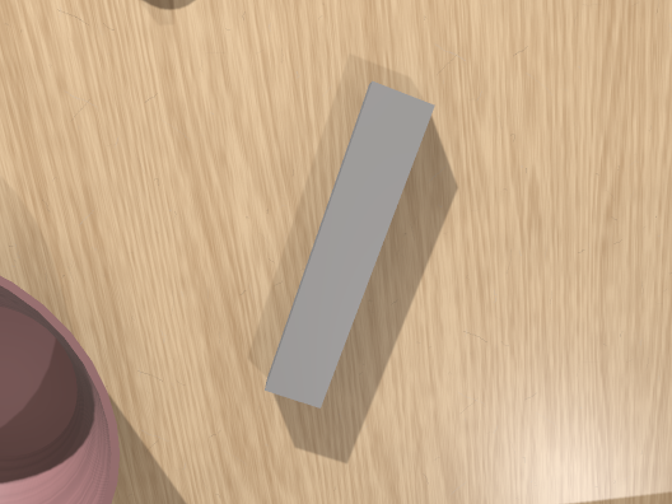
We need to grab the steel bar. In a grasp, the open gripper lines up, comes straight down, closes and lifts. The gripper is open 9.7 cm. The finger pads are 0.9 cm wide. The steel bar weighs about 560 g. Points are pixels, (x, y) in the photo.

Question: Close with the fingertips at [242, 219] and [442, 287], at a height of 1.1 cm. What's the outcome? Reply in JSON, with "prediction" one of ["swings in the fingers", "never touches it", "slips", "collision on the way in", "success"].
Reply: {"prediction": "success"}
